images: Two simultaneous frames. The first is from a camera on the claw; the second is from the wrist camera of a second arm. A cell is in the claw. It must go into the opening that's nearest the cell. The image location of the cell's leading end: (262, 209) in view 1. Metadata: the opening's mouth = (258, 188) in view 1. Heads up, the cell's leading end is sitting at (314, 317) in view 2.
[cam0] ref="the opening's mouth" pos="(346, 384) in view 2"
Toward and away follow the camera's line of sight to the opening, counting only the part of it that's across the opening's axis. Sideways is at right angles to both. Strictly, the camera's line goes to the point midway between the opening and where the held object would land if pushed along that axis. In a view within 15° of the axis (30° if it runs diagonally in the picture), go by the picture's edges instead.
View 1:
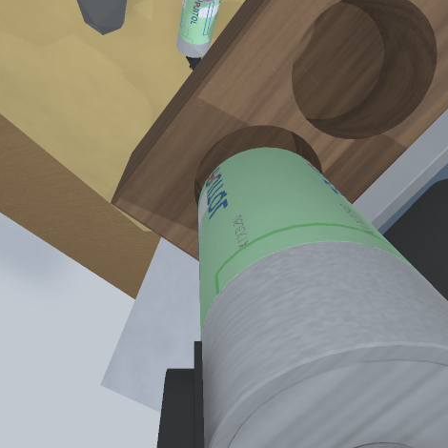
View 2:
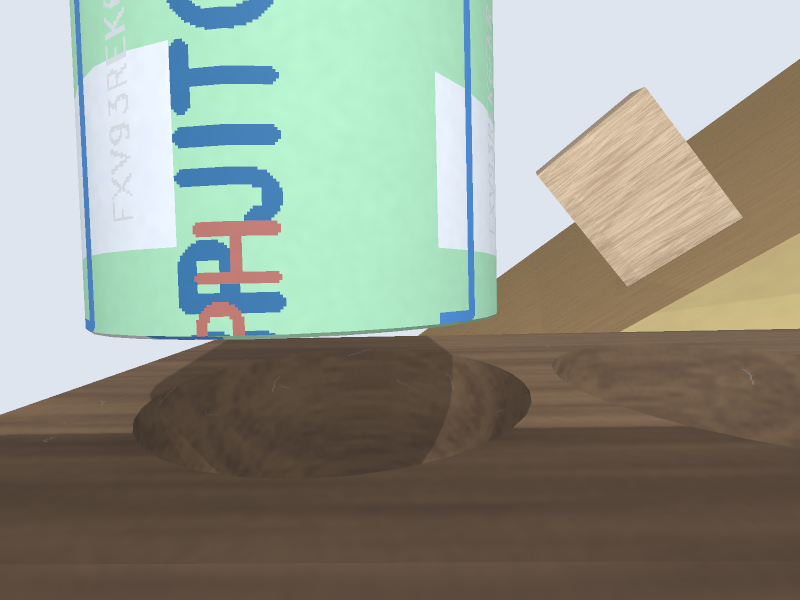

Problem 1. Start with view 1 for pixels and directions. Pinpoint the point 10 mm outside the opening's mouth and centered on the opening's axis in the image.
(266, 204)

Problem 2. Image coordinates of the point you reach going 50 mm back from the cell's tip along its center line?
(334, 381)

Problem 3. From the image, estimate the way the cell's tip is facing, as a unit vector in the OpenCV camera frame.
[0.04, -0.30, 0.95]

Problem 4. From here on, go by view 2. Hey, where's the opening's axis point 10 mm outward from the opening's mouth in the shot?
(342, 283)

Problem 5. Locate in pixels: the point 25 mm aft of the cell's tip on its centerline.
(306, 44)

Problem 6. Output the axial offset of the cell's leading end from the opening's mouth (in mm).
6.9 mm

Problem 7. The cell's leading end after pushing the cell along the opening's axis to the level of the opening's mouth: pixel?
(317, 390)

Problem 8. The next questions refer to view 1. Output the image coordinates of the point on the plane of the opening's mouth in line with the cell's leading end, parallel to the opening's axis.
(257, 198)

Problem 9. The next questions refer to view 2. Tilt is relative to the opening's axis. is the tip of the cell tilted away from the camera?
no

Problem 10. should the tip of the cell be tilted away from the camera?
yes

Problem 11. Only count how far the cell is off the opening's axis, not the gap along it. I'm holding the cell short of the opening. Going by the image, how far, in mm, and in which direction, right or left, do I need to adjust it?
2.7 mm, right

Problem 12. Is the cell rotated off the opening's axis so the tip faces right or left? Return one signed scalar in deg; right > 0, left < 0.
-0.4

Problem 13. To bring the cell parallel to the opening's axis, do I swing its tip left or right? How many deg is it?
Right, 0.4°

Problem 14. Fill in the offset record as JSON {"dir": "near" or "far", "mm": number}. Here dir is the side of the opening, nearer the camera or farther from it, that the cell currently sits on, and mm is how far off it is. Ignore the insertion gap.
{"dir": "near", "mm": 1.2}

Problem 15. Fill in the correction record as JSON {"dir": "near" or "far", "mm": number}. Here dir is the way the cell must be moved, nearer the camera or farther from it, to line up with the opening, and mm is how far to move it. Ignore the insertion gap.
{"dir": "far", "mm": 1.2}

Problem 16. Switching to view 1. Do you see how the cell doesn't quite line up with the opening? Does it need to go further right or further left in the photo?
It needs to go further right.
